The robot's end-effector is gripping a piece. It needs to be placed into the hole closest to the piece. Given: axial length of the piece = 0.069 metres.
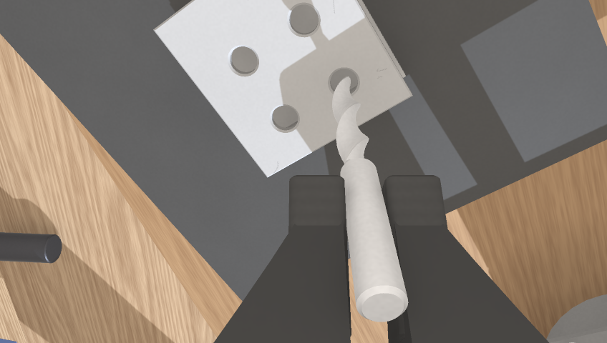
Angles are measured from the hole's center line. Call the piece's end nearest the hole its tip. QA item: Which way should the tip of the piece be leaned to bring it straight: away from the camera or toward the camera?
The tip should be leaned 4° away from the camera.
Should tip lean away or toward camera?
away
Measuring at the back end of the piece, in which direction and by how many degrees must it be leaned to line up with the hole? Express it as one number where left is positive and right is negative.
+5°
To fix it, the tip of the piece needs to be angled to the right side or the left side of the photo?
It needs to be angled to the right side.
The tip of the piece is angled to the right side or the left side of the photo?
It is angled to the left side.
